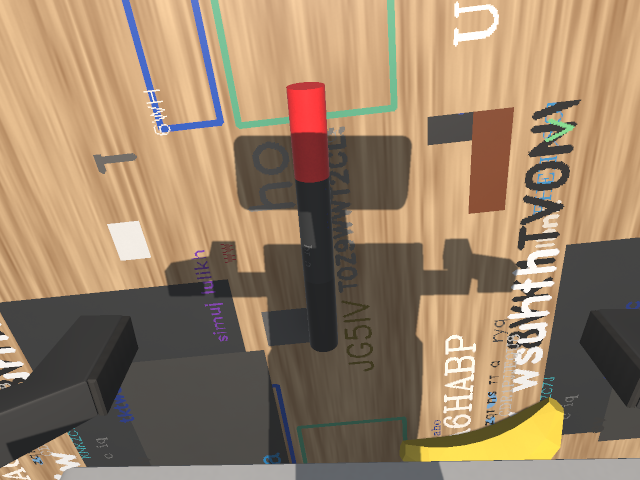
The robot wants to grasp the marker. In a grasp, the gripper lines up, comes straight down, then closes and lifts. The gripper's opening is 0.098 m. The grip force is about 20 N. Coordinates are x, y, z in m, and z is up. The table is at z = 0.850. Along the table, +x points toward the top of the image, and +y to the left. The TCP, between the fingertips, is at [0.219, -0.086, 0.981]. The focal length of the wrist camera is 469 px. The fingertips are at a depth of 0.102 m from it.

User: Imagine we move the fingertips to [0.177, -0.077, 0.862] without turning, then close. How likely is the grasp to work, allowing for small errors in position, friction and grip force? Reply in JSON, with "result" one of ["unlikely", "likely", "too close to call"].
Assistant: {"result": "too close to call"}
